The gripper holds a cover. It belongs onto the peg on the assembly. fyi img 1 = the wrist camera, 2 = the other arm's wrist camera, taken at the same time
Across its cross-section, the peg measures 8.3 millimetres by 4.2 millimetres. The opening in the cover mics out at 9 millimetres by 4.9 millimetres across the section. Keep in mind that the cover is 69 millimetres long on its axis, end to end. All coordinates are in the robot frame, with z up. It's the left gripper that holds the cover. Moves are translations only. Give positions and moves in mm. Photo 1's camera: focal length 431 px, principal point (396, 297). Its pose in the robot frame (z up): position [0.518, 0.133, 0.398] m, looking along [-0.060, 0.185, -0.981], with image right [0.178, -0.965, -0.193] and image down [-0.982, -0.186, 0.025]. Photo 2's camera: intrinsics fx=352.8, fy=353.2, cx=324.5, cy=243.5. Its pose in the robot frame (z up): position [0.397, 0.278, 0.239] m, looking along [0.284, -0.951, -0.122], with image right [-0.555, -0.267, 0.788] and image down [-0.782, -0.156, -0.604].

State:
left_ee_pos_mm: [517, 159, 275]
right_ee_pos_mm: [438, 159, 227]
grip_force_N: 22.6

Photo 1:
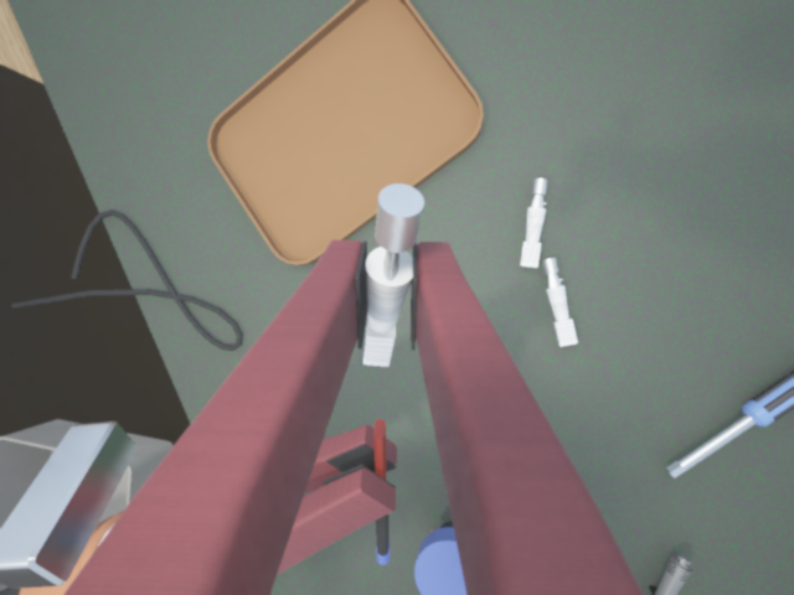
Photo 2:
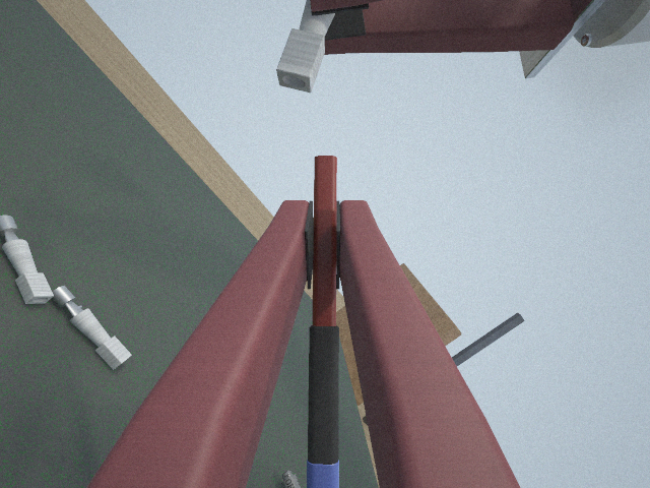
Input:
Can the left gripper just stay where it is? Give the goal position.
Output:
[517, 159, 275]
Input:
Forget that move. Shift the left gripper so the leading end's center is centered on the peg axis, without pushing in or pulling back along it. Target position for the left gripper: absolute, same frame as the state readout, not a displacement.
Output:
[510, 155, 284]
